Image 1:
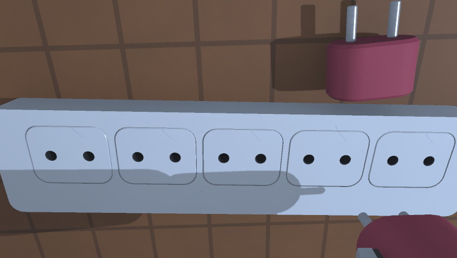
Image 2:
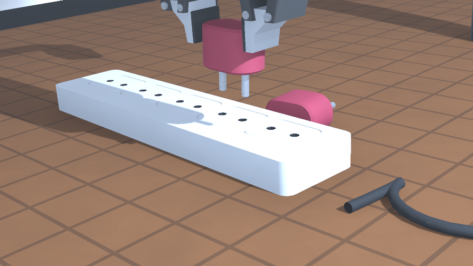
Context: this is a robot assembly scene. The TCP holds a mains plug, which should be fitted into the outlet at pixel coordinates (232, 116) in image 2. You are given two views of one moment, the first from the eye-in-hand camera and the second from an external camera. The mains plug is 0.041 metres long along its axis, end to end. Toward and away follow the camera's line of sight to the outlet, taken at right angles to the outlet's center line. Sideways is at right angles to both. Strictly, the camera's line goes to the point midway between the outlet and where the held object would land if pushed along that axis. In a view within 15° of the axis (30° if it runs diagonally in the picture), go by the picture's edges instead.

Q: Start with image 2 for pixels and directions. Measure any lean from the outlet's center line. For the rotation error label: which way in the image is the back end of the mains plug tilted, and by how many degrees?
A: Right, 2.1°
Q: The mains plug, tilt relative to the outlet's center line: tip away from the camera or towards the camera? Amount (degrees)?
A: 0.0 degrees
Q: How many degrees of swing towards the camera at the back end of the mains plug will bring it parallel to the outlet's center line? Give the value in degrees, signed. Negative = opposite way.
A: 0.0
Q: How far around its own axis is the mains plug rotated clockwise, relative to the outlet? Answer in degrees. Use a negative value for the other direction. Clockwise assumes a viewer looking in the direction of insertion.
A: -1.3
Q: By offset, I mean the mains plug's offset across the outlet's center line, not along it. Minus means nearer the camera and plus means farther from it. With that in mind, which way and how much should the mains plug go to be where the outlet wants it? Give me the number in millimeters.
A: +26 mm
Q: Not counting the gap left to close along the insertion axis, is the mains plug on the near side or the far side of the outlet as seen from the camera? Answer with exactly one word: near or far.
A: near
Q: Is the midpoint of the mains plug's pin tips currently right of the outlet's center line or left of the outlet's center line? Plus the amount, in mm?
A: right, 2 mm
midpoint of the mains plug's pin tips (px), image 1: [382, 215]
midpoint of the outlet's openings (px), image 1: [326, 159]
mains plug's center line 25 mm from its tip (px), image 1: [416, 255]
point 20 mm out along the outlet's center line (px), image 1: [341, 180]
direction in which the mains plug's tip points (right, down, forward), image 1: [-0.04, -0.35, 0.94]
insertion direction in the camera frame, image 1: [-0.01, -0.37, 0.93]
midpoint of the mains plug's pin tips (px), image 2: [234, 93]
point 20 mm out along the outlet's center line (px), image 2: [230, 86]
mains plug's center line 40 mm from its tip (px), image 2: [233, 26]
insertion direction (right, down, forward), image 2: [0.05, 0.94, 0.35]
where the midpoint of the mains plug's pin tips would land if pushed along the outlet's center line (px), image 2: [235, 130]
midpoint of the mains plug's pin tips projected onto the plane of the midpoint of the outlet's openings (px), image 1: [360, 186]
